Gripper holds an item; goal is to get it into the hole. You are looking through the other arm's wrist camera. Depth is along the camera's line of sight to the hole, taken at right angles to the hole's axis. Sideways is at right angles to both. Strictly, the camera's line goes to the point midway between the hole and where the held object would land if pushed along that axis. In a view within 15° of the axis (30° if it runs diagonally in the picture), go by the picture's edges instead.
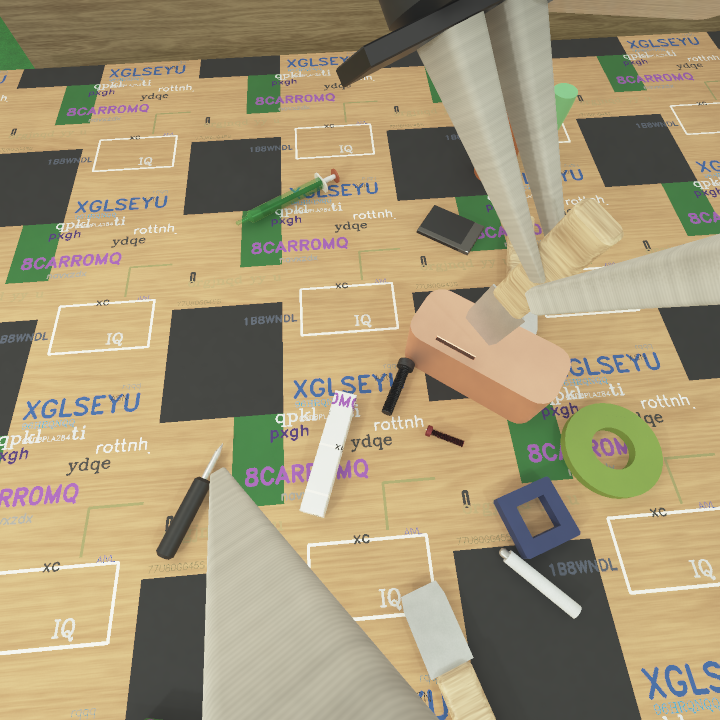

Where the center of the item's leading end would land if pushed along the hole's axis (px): [472, 340]
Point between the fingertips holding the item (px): [549, 273]
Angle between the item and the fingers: 54°
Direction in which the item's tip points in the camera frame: [-0.15, 0.30, 0.94]
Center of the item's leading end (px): [477, 331]

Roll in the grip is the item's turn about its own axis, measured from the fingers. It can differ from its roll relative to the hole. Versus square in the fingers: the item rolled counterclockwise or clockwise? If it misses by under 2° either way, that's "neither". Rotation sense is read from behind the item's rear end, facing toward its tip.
neither

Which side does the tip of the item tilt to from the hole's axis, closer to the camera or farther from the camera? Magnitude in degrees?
Farther, 2°

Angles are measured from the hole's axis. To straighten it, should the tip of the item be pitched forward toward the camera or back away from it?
The tip should be pitched forward toward the camera.

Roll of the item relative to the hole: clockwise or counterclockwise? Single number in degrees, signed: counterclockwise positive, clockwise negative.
-19

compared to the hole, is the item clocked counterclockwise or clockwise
clockwise
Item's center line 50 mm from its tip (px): [516, 296]

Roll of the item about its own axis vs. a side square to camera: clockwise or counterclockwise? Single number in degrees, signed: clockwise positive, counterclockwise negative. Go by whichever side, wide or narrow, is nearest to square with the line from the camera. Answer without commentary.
4

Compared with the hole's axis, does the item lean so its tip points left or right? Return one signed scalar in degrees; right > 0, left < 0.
-11

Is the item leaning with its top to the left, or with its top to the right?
Top to the right
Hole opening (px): [455, 347]

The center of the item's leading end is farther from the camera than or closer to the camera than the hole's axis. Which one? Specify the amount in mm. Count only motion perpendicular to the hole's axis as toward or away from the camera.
Farther, 10.1 mm
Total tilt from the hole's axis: 11°
